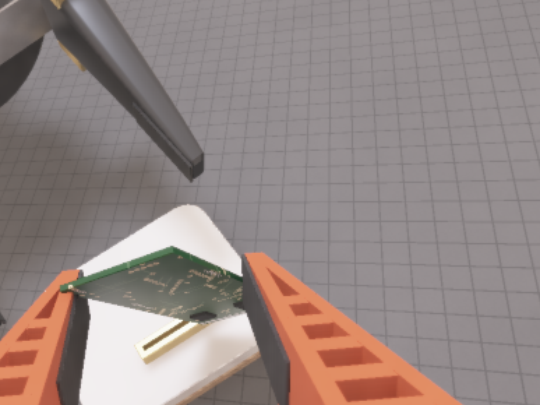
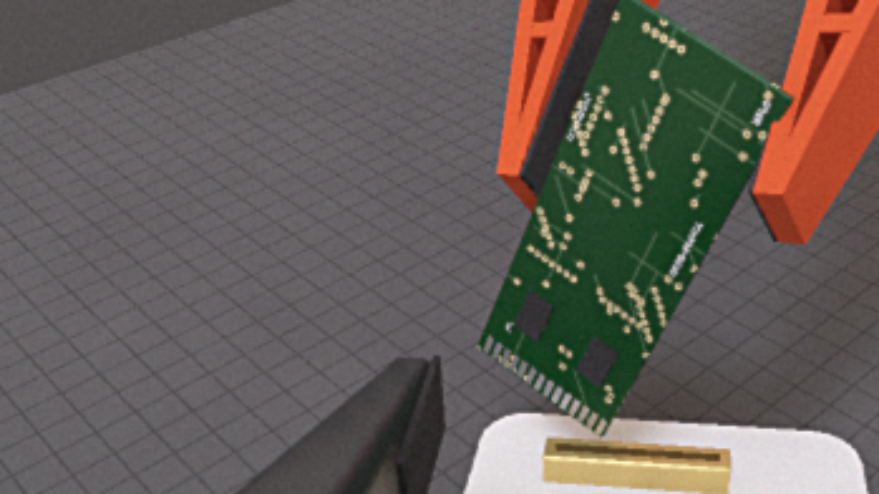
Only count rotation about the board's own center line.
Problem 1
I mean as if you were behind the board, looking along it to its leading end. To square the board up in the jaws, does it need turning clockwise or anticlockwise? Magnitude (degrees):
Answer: 3.9° clockwise

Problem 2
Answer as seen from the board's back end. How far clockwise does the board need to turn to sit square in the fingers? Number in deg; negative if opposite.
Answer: 3.9

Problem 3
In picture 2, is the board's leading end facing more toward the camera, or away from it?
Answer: away
